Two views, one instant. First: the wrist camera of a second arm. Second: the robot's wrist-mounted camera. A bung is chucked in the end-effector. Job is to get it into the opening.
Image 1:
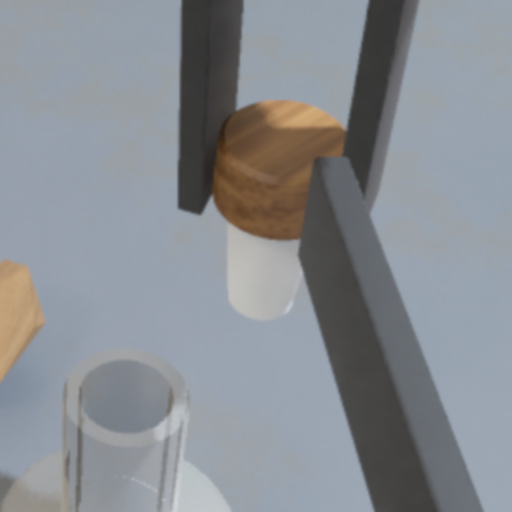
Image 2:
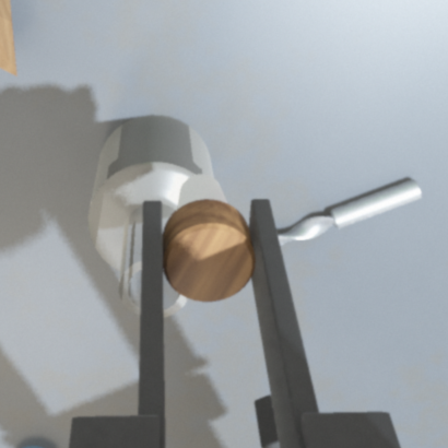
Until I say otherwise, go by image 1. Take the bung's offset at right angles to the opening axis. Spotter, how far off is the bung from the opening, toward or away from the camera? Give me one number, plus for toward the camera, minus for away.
-28.7 mm
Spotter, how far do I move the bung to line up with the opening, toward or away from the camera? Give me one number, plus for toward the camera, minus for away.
+28.7 mm
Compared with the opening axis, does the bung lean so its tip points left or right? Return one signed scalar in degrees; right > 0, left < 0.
0
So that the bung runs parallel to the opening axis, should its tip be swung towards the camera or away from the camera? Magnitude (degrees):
towards, 1°
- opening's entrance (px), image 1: (126, 395)
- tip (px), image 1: (260, 296)
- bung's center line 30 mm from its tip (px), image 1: (278, 180)
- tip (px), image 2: (200, 193)
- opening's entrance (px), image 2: (154, 289)
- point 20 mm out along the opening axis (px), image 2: (154, 327)
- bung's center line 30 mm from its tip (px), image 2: (206, 245)
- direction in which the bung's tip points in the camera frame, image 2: [-0.01, -0.49, 0.87]
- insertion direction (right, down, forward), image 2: [-0.01, -0.47, 0.88]
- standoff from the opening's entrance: 0.3 mm
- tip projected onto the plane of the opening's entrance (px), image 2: (200, 192)
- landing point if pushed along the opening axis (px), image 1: (260, 297)
